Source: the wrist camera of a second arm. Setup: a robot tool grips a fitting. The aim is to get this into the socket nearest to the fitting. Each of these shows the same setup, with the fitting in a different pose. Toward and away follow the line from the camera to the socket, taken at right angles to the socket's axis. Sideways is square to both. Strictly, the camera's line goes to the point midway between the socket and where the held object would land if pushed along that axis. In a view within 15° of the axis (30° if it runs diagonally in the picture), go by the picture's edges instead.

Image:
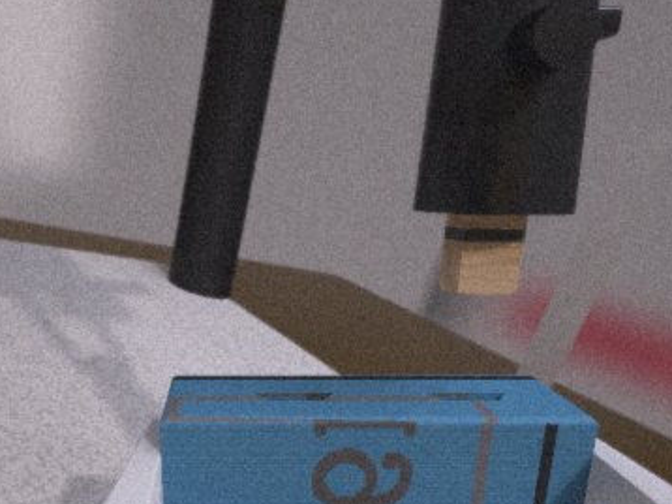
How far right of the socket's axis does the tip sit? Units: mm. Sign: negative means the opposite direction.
0
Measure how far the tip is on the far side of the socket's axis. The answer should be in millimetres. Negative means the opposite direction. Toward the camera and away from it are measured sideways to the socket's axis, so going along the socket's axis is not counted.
0
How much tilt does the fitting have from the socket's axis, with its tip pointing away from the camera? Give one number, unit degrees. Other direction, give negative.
0
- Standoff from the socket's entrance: 18 mm

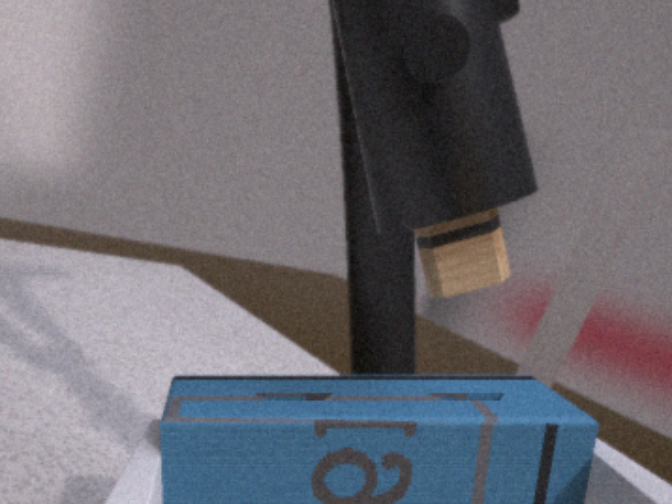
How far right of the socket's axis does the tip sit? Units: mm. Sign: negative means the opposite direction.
-2
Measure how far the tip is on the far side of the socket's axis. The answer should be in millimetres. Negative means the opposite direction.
0
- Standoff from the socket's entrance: 18 mm
